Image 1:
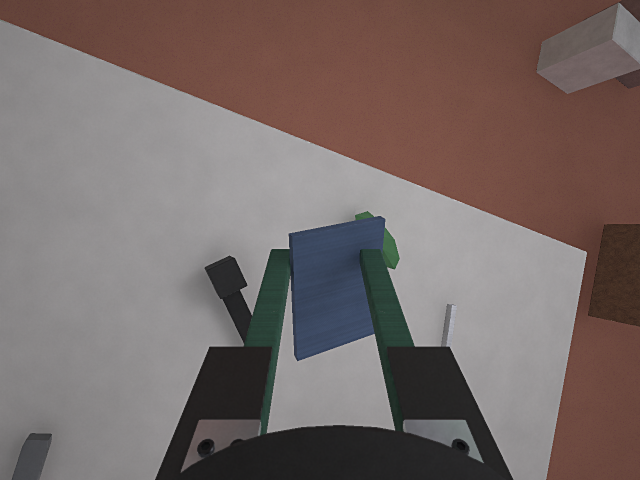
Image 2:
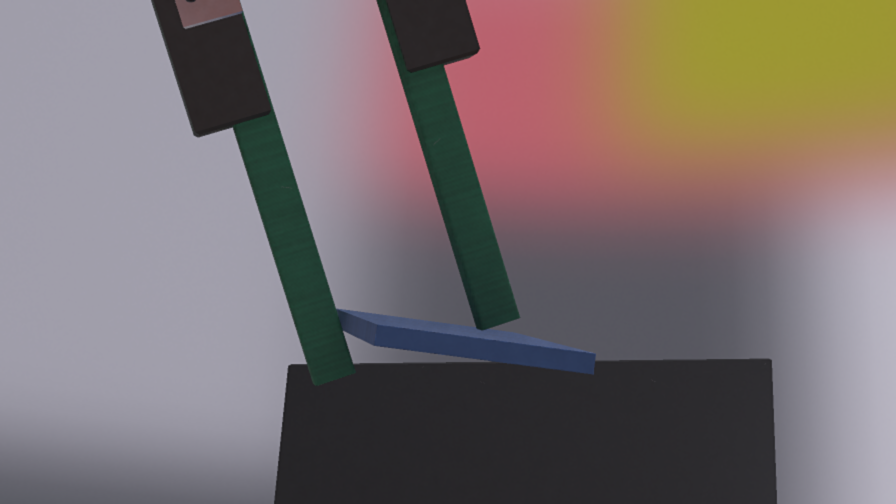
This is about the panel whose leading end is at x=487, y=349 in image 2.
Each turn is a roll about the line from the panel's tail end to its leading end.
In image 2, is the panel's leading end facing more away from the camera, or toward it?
Toward
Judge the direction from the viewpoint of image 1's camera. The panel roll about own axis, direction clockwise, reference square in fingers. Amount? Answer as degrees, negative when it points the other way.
-26
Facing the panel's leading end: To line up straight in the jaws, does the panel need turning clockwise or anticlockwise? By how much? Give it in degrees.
26 deg anticlockwise
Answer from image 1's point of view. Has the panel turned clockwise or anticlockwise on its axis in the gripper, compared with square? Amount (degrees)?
26 deg anticlockwise
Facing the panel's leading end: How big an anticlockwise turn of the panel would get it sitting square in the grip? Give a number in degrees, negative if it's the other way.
26
